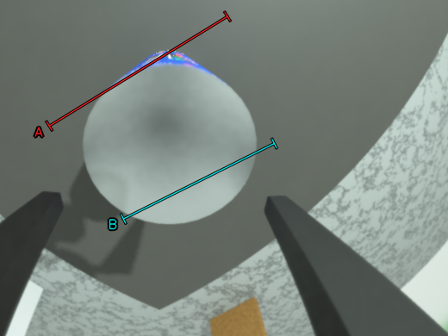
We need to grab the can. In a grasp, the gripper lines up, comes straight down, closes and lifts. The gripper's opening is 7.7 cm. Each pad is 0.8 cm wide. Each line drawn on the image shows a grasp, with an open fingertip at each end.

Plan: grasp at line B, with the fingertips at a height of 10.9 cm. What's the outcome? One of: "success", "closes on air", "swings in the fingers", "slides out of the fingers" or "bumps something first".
slides out of the fingers
